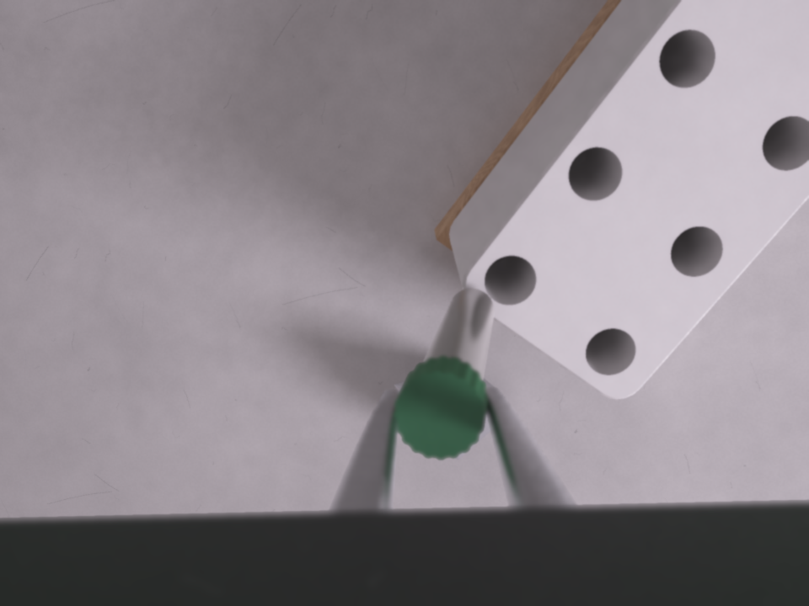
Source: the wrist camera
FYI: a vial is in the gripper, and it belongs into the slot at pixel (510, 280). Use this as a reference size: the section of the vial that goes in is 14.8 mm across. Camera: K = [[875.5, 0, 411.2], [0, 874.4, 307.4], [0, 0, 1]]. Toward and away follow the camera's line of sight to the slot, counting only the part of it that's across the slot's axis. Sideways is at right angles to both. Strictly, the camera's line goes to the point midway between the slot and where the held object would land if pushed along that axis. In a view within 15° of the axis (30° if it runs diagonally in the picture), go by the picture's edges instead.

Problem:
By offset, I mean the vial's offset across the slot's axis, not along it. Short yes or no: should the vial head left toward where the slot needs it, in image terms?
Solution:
No
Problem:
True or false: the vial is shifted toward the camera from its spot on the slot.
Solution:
False
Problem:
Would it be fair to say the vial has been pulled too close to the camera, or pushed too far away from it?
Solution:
pushed
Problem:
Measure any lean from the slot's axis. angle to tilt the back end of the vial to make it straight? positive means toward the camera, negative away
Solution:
-11°
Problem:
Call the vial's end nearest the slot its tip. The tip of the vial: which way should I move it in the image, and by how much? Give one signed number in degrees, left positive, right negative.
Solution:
5°
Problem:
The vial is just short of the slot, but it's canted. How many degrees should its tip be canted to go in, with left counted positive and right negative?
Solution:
+5°
